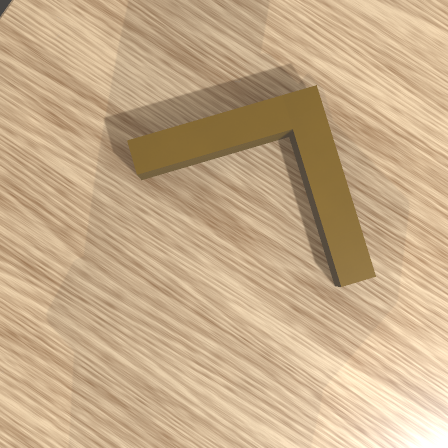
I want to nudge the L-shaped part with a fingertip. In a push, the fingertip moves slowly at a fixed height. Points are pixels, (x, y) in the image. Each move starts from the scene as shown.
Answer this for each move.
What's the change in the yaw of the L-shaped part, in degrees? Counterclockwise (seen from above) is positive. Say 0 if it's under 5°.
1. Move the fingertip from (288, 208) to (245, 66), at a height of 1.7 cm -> 0
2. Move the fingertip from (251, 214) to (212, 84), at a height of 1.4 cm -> -21
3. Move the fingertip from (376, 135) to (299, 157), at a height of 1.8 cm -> 0
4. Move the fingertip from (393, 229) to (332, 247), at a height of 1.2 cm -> -14
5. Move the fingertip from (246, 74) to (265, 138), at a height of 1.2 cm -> 0
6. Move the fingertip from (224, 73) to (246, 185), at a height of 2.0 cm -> 21
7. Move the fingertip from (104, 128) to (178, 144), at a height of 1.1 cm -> 12
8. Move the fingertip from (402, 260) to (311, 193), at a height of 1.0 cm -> -10
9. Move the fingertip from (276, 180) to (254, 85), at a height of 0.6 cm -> 0
